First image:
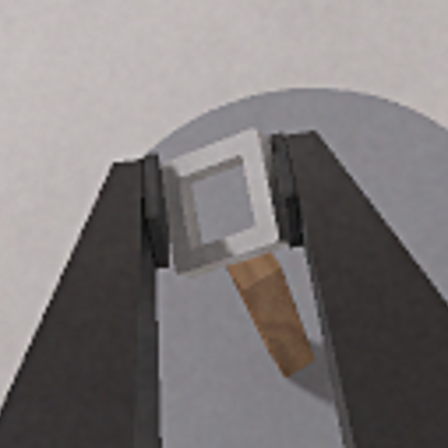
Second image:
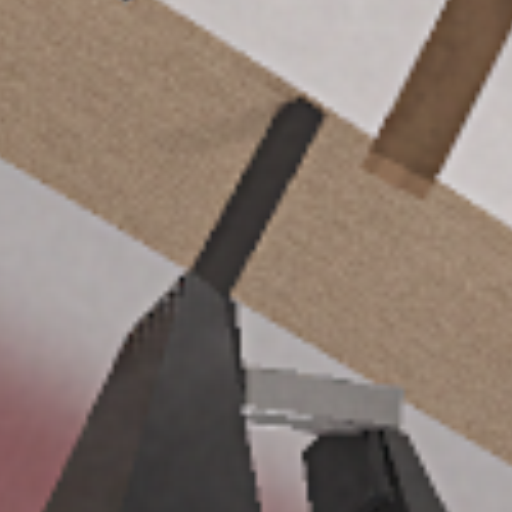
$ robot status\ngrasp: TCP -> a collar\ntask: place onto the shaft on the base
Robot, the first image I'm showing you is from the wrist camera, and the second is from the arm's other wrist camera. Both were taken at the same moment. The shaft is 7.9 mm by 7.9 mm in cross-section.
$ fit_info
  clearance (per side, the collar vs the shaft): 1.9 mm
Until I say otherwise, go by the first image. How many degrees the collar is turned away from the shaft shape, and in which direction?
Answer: 22.4° clockwise
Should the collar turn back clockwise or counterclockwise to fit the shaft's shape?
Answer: counterclockwise
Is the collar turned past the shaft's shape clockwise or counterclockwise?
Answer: clockwise
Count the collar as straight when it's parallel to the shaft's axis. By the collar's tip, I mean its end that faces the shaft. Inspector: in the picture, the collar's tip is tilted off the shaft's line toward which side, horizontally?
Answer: Right
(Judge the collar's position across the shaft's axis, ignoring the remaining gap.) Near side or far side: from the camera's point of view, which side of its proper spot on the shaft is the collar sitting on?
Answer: Near side
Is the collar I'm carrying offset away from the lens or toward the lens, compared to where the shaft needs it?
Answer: It's offset toward the lens.
